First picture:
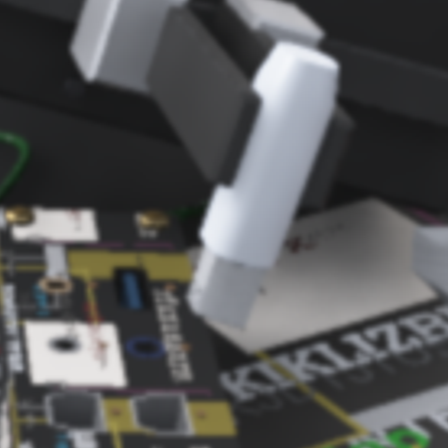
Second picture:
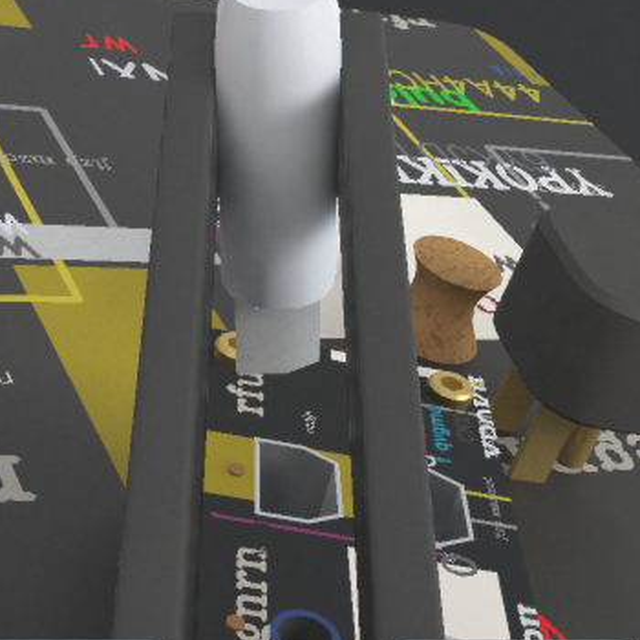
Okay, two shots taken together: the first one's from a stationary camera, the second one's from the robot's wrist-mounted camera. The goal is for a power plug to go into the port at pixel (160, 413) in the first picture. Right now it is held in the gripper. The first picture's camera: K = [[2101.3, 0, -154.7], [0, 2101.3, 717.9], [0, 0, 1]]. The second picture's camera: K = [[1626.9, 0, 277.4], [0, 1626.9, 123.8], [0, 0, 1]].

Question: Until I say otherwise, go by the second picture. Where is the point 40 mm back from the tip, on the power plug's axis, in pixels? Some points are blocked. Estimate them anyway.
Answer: (277, 25)
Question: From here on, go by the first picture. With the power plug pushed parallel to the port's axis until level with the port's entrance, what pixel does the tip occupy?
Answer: (198, 411)
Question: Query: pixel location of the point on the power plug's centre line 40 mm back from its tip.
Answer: (295, 89)
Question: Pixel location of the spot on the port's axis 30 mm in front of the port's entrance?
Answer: (182, 262)
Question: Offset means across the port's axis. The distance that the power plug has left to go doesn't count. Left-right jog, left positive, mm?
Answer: 6.8 mm
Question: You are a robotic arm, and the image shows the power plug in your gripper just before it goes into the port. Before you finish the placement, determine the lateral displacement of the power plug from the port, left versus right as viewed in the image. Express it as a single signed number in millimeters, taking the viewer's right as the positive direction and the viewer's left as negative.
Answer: +6.8 mm
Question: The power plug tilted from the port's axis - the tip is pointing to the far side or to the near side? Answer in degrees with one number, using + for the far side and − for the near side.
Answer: -12.0
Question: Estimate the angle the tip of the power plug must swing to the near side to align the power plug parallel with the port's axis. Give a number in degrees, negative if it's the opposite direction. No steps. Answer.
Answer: -12.0
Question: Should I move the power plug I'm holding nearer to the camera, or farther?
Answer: I should move it nearer.
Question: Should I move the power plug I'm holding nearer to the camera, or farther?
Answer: I should move it nearer.
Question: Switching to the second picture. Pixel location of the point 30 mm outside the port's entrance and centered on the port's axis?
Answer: (362, 265)
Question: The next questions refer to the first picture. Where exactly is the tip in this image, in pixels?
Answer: (214, 312)
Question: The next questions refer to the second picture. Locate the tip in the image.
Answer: (277, 334)
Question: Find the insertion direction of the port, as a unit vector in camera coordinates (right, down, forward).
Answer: [-0.23, 0.88, 0.42]
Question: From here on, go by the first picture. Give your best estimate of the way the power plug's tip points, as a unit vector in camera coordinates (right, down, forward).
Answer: [-0.26, 0.85, 0.46]
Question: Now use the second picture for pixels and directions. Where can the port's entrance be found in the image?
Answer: (298, 482)
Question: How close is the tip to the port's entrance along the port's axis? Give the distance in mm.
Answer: 20.1 mm
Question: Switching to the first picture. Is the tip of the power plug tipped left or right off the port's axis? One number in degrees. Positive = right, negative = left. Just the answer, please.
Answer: -11.1
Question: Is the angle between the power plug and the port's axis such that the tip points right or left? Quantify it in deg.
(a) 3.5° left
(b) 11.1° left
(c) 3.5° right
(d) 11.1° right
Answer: b
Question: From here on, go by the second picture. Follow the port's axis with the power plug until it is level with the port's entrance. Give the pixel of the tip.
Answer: (238, 478)
